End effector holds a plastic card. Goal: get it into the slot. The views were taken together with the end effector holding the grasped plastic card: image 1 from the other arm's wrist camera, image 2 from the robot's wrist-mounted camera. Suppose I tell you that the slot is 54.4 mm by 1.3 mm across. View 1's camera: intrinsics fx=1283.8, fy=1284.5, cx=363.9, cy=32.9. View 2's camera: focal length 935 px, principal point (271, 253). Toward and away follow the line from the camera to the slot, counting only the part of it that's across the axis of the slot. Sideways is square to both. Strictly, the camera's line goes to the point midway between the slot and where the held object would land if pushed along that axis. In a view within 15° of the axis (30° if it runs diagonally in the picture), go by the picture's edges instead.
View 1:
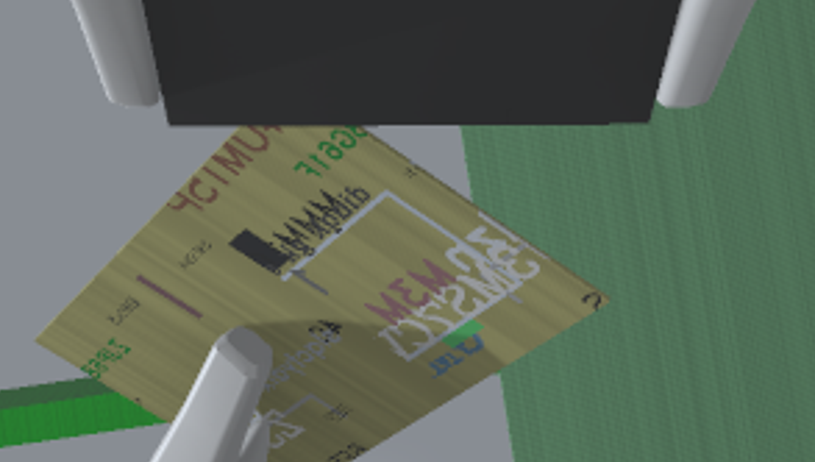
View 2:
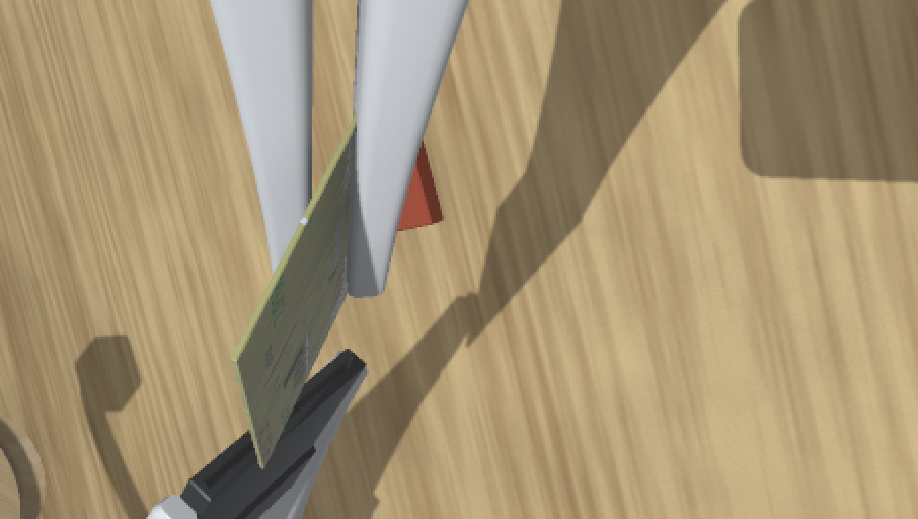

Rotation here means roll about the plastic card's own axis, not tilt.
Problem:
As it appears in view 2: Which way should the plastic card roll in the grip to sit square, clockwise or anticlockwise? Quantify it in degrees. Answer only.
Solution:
Anticlockwise, 26 degrees
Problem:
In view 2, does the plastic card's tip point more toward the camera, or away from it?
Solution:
Away
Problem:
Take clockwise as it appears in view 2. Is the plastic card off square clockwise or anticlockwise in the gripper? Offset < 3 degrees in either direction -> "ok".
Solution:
Clockwise
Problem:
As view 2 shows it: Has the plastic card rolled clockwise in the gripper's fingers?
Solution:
Yes
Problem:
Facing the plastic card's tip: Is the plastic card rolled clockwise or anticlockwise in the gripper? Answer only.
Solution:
Anticlockwise
